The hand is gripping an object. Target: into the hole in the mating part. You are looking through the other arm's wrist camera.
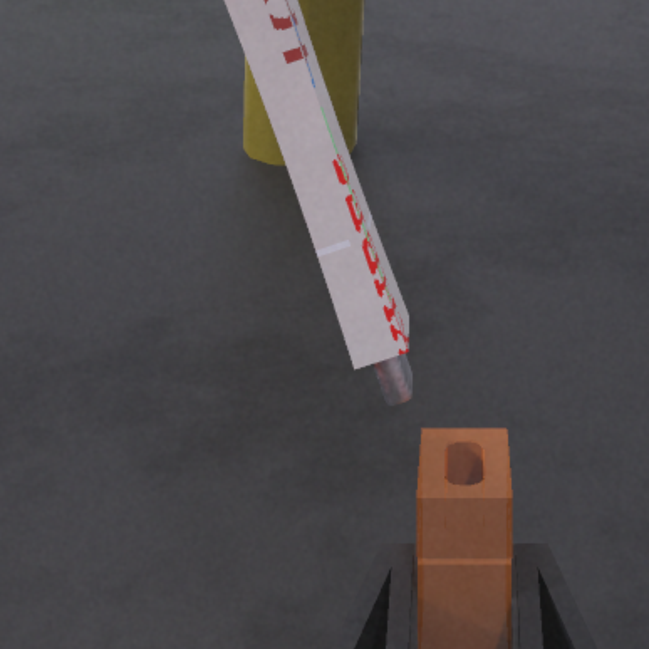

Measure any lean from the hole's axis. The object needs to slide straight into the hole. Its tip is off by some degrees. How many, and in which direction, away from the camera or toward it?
5.2 degrees, toward the camera.

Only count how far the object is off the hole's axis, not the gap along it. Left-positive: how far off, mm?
7.0 mm

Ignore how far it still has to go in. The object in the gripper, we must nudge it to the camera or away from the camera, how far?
To the camera, 2.2 mm.

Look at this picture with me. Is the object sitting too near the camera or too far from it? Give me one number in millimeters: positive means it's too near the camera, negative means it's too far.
-2.2 mm

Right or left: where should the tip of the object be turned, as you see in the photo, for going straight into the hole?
left

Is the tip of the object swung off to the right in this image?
Yes.

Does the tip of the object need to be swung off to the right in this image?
No.
